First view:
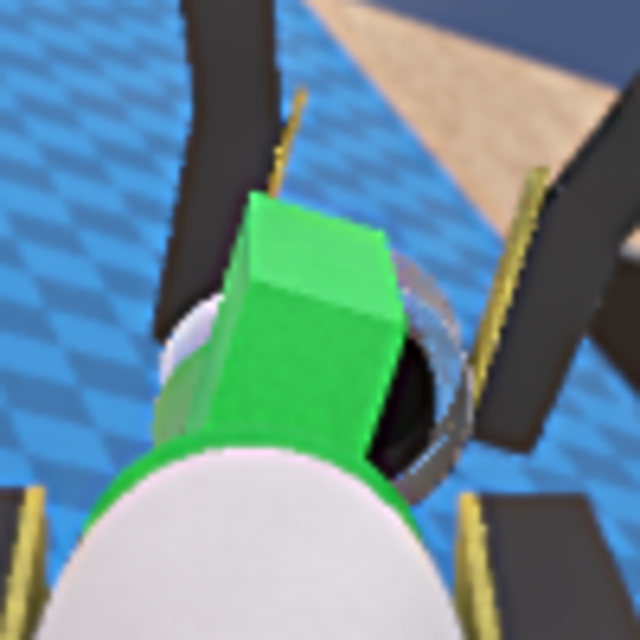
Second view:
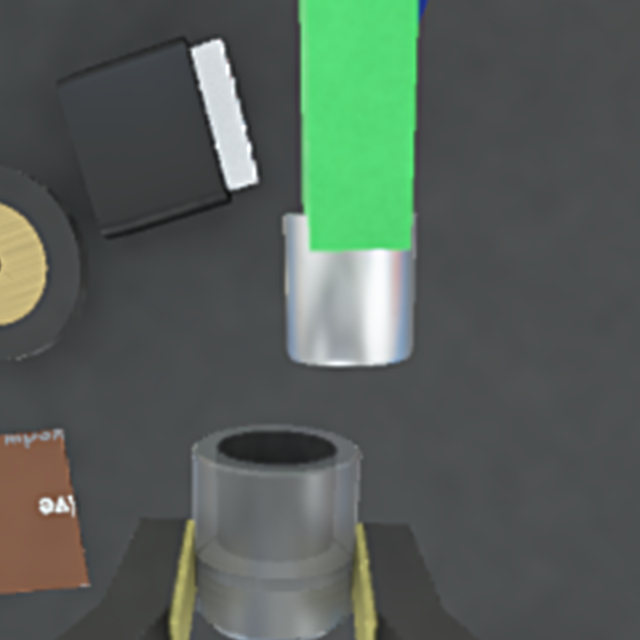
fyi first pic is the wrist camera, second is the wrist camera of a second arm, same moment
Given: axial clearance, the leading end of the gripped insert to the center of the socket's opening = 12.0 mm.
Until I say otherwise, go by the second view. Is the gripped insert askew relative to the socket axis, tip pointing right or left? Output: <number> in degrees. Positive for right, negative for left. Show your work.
Tip at [349, 355]
30 mm back along its center line: [350, 69]
If it were straight, that would be at [365, 68]
The difference has a component of 13.8 px left
At about 9.32 px/mm, that's 13.8 / 9.32 = 1.5 mm
Its back end leans asin(1.5 / 30) = 3° that way, so its tip points right
Final answer: 3
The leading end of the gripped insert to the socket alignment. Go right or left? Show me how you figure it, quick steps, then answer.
Tip at [349, 355], socket at [276, 446]
Gap along the axis ≈ 12.0 mm
Pushed straight in, it lands at [344, 452]
Its miss has a component of 67.7 px right
Scale that way ≈ 7.84 px/mm
Offset = 67.7 / 7.84 = 8.6 mm
Final answer: Left
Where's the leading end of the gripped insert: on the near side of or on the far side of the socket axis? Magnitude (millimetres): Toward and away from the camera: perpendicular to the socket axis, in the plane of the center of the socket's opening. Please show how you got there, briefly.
Tip at [349, 355], socket at [276, 446]
Gap along the axis ≈ 12.0 mm
Pushed straight in, it lands at [344, 452]
Its miss has a component of 3.4 px to the near side
Scale that way ≈ 2.28 px/mm
Offset = 3.4 / 2.28 = 1.5 mm
Final answer: Near side, 1.5 mm
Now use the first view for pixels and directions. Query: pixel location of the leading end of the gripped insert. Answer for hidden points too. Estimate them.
[253, 380]
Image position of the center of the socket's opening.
[348, 403]
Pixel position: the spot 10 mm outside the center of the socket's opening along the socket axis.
[348, 428]
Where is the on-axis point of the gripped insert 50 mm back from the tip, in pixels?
[251, 585]
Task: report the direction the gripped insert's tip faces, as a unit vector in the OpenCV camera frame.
[-0.02, -0.40, 0.92]
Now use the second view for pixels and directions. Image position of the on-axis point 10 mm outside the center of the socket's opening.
[278, 367]
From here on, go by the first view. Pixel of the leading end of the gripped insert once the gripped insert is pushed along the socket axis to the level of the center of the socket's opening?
[258, 353]
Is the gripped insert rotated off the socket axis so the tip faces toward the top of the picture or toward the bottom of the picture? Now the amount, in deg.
Up, 3 degrees
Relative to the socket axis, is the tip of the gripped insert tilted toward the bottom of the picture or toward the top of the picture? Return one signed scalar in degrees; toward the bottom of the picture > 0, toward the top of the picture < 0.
-3
